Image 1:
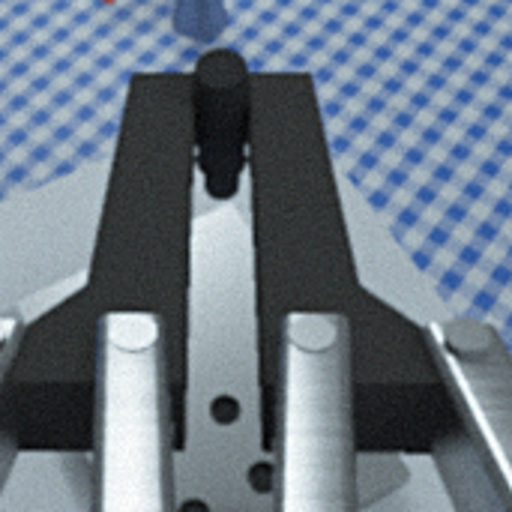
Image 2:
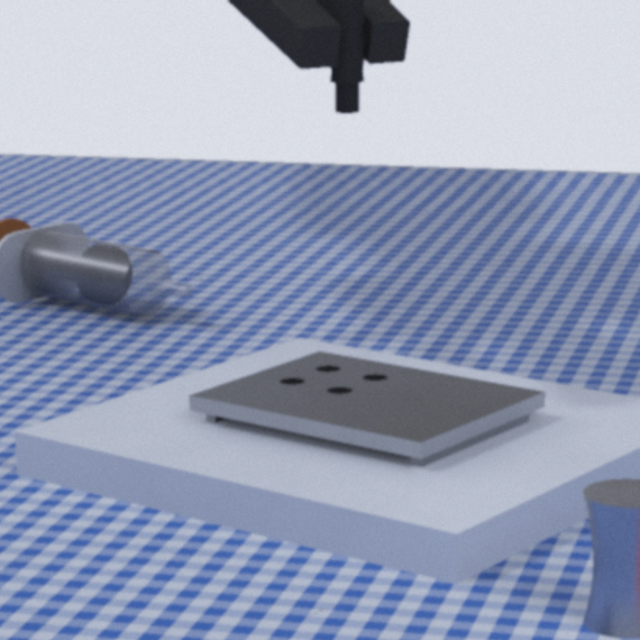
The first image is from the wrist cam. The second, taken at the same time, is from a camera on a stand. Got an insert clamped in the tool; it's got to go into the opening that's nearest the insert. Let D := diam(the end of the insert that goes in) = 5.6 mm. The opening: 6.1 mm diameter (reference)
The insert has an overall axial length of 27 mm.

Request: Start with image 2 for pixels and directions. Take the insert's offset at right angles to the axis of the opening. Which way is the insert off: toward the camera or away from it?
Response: Toward the camera, 3.6 mm.
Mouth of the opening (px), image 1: (224, 409)
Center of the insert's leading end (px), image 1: (221, 186)
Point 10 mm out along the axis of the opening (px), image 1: (224, 384)
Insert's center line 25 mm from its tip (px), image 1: (220, 77)
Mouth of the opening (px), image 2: (339, 390)
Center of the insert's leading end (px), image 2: (347, 112)
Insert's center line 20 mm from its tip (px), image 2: (346, 20)
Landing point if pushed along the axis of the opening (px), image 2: (348, 394)
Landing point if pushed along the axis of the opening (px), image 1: (223, 389)
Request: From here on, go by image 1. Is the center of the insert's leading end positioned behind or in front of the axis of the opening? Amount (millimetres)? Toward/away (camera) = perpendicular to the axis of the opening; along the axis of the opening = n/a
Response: Behind, 4.1 mm
